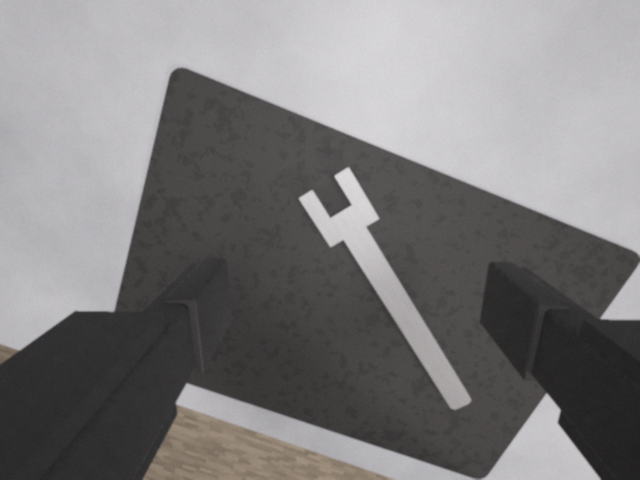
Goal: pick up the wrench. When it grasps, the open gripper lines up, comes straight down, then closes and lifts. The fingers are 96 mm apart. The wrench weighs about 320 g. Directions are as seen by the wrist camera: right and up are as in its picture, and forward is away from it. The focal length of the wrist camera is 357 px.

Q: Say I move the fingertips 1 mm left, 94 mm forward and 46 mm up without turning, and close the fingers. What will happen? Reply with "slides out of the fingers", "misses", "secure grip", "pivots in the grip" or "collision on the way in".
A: misses
